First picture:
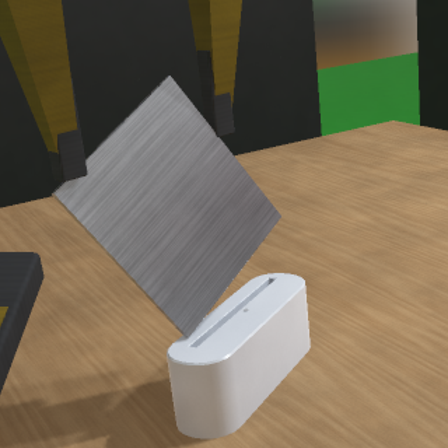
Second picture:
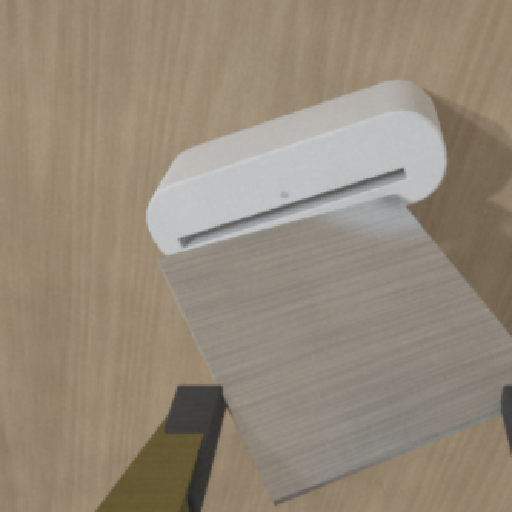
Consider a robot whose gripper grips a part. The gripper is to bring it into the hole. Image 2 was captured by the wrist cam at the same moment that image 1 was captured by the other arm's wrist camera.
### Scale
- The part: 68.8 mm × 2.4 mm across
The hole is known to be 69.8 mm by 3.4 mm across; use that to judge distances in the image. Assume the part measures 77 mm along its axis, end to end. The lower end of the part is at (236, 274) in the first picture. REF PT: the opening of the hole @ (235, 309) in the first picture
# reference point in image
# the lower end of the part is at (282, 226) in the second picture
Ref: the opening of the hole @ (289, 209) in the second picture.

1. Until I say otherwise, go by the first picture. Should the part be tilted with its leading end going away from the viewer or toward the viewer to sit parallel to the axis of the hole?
toward
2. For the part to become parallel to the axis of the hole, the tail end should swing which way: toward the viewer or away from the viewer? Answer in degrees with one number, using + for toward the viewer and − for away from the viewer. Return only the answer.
-6
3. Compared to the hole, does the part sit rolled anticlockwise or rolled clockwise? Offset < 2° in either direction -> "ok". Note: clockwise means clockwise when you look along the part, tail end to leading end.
clockwise
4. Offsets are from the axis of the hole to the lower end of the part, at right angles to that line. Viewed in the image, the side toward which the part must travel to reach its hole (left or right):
Left
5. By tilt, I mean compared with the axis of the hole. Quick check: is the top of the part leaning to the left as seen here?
Yes.
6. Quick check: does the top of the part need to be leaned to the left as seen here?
No.
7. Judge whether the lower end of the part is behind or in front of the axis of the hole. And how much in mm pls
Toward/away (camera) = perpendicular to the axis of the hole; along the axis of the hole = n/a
in front, 1.1 mm
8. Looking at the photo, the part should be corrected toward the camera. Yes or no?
No
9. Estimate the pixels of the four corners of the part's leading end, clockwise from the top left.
(278, 218), (281, 217), (189, 337), (186, 337)
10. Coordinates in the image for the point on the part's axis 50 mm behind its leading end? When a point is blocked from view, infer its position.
(158, 184)
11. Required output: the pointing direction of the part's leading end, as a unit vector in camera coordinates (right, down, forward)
[0.57, 0.71, 0.40]
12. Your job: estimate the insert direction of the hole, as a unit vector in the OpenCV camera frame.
[0.08, 0.94, 0.33]
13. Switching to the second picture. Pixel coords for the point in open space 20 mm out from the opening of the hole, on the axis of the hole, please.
(283, 240)
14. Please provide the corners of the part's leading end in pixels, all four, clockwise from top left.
(159, 256), (392, 193), (392, 200), (160, 263)
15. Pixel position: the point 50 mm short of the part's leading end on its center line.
(366, 356)
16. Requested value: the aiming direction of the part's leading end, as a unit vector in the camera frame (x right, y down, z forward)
[-0.45, -0.71, 0.54]
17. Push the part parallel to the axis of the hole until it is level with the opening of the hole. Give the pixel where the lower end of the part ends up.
(287, 203)
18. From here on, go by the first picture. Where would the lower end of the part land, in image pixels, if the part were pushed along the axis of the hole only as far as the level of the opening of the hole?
(240, 310)
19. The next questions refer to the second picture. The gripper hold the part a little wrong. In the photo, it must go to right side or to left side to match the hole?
Right side
